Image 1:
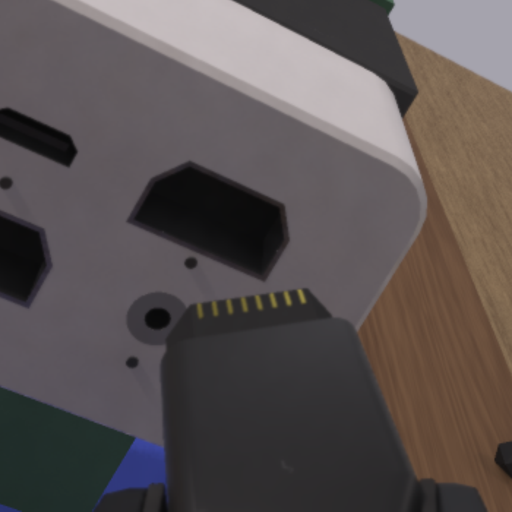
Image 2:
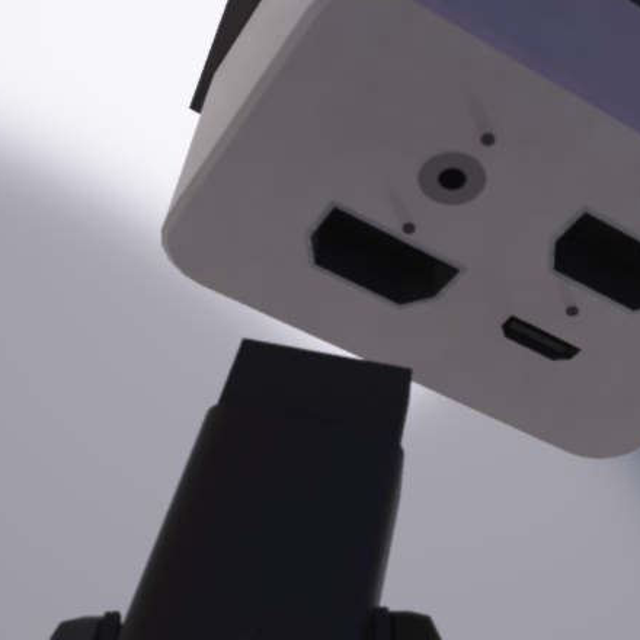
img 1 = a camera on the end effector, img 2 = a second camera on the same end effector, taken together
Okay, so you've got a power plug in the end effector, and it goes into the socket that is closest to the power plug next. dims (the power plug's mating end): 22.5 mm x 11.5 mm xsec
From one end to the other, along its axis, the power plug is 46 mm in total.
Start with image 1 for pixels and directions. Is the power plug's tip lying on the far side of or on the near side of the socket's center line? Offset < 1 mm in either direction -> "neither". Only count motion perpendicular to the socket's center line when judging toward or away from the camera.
Far side
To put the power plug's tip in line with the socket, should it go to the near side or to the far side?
Near side
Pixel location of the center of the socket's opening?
(217, 217)
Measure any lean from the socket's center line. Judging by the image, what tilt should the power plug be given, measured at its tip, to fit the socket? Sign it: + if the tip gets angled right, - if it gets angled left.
8°
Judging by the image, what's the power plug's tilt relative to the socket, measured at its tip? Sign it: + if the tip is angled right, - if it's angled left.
-8°
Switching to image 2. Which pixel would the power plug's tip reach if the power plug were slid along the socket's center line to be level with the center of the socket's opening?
(342, 242)
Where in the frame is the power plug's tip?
(326, 379)
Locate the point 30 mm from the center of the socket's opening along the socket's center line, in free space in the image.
(366, 422)
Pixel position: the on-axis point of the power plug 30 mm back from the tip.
(262, 601)
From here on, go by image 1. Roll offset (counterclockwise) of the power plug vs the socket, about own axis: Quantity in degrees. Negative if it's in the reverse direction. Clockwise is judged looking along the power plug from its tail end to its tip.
30
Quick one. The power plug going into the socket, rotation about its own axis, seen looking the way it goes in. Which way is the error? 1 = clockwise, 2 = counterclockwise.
2
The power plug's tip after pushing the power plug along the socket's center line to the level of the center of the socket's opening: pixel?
(253, 236)
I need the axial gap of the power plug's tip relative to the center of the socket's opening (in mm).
26.4 mm
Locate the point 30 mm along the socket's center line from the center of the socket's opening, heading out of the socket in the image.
(205, 327)
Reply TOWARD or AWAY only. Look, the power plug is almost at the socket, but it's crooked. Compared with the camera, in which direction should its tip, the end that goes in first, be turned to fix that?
TOWARD
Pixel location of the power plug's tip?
(250, 332)
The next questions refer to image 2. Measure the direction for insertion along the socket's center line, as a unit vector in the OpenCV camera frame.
[0.05, -0.58, 0.81]
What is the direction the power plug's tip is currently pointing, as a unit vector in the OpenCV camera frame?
[0.19, -0.59, 0.78]
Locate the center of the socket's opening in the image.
(378, 262)
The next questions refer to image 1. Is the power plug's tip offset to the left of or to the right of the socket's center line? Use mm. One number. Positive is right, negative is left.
6.0
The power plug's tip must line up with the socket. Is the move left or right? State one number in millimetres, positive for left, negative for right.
6.0
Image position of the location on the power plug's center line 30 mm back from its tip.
(285, 485)
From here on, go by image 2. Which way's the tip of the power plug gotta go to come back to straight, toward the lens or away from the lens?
Away
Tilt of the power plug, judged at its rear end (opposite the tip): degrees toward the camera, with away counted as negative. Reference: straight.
-2°
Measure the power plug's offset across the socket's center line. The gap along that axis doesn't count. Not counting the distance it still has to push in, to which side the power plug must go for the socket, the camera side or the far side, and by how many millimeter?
To the far side, 3.5 mm.
